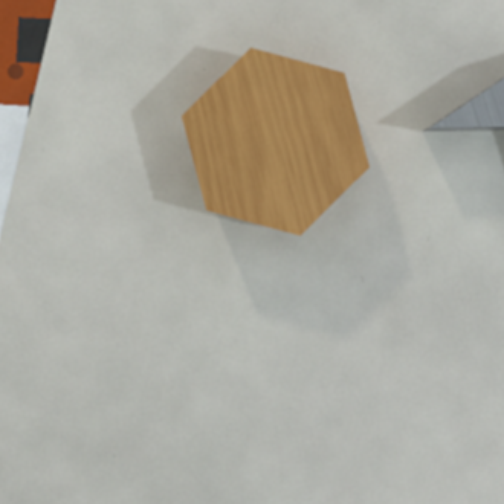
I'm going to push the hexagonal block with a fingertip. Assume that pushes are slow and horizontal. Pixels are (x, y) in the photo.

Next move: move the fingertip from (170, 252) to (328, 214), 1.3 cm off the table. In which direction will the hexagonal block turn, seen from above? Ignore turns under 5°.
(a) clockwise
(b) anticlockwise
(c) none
b
